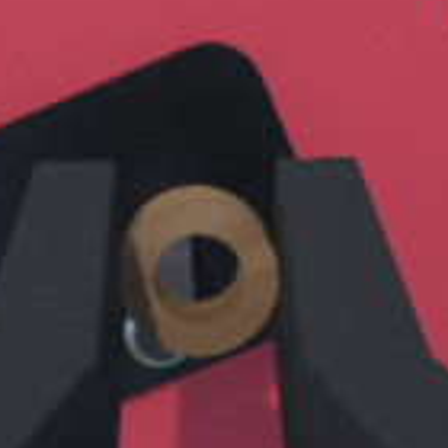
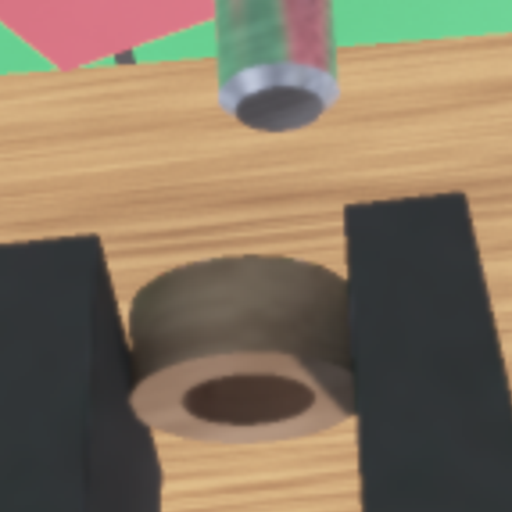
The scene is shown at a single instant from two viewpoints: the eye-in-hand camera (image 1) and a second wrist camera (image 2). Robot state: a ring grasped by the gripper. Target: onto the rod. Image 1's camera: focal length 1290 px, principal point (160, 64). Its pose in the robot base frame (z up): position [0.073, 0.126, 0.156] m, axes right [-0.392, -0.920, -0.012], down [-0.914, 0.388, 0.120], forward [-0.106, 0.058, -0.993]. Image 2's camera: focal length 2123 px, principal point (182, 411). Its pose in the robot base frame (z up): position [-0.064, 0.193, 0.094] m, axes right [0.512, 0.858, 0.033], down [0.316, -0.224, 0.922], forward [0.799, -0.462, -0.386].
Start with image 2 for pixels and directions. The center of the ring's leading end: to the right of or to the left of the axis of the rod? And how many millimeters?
left, 2.7 mm
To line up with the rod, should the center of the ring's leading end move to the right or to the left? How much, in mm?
right, 2.7 mm
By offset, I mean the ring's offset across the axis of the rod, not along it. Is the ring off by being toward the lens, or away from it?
Away from the lens, 10.3 mm.
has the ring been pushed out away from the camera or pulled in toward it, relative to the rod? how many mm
pushed out away from the camera, 10.3 mm
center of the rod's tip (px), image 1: (160, 336)
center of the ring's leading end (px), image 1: (196, 259)
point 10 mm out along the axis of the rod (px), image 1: (158, 371)
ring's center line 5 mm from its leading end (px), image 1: (197, 274)
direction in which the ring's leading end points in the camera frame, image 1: [0.00, -0.12, 0.99]
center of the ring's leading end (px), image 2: (244, 304)
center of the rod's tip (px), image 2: (279, 109)
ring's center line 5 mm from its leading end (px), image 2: (247, 378)
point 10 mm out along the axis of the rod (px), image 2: (288, 261)
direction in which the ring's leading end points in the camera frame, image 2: [-0.02, -0.92, 0.38]
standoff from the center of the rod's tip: 7.7 mm
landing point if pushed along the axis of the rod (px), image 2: (239, 195)
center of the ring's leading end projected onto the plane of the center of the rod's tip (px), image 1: (195, 239)
